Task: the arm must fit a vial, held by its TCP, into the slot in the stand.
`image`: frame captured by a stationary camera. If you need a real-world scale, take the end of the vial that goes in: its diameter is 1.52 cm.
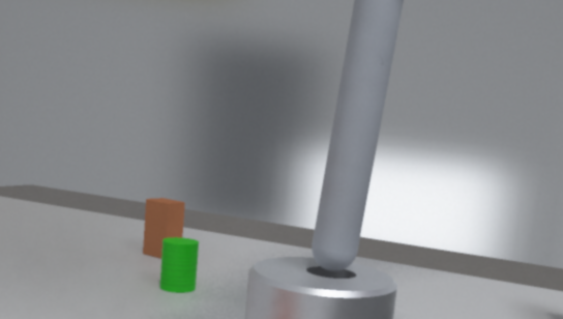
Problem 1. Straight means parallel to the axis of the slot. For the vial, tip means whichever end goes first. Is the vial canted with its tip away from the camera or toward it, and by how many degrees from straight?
Tip toward the camera, 2°
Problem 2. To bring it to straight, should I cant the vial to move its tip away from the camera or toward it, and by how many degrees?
Tip away from the camera, 2°
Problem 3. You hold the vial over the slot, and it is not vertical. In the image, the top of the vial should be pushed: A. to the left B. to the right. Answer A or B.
A
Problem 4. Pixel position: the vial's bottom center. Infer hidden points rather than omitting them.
(330, 270)
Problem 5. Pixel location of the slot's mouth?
(331, 272)
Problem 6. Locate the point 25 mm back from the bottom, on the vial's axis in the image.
(344, 195)
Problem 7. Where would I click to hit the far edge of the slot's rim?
(331, 267)
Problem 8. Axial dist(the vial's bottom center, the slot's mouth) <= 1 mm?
yes
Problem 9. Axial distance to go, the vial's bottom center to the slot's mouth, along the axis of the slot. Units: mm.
0.8 mm
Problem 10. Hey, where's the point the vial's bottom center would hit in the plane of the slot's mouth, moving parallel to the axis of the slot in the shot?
(330, 272)
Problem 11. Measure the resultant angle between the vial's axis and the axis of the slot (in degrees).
4
